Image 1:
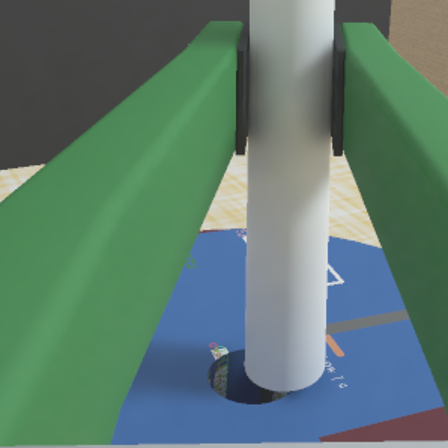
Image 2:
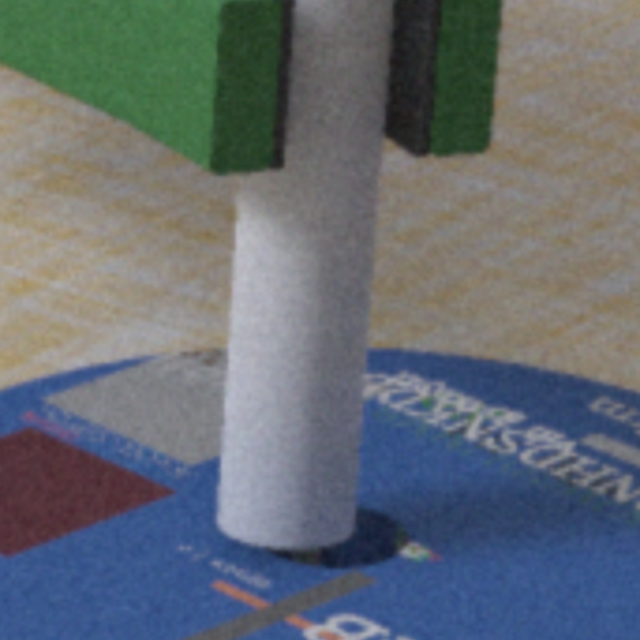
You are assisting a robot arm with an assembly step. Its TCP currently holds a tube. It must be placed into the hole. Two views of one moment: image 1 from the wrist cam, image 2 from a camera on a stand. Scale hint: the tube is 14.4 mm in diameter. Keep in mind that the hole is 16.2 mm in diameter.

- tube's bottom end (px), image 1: [284, 364]
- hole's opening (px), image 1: [253, 374]
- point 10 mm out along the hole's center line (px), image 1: [256, 320]
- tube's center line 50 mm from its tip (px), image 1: [290, 93]
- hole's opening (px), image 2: [332, 535]
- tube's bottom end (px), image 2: [285, 524]
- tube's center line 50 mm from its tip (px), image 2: [317, 66]
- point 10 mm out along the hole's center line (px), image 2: [337, 449]
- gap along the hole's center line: 2 mm
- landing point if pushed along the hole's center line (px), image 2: [284, 543]
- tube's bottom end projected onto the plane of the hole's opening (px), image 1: [284, 376]
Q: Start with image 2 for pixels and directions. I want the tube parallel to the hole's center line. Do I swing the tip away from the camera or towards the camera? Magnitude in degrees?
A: away, 4.0°
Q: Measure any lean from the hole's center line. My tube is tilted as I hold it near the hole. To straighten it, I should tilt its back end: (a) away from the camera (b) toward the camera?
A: b
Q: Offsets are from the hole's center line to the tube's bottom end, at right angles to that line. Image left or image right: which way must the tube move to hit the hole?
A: Image right
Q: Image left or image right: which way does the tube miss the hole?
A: Image left
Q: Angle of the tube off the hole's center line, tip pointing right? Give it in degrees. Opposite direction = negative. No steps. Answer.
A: -1.2
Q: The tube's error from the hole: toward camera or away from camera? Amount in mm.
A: Toward camera, 2 mm.
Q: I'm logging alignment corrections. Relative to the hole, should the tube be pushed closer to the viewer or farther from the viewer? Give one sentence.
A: It should be pushed farther from the viewer.
